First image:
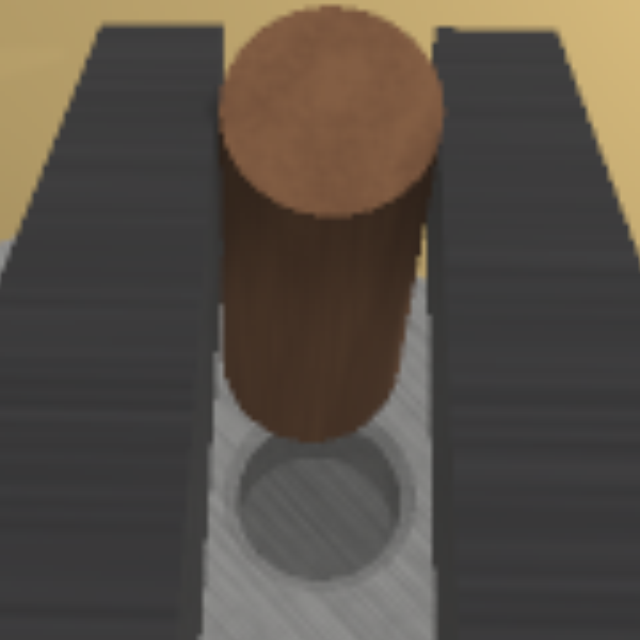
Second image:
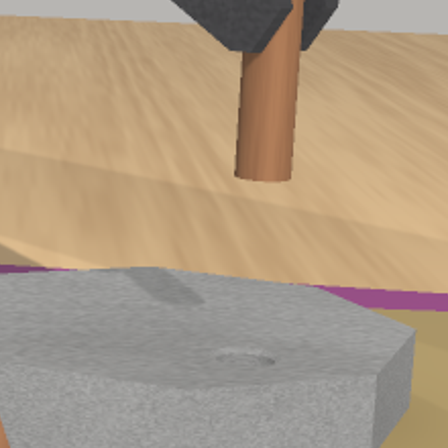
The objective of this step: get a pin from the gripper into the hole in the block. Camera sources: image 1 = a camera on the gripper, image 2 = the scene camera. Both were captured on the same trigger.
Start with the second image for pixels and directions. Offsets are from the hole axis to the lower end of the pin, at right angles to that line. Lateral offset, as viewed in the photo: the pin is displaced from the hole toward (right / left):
Right
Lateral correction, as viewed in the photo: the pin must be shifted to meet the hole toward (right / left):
Left
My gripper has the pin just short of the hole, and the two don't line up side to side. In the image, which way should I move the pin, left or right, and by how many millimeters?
Left, 1 mm
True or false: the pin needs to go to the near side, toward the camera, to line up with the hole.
True
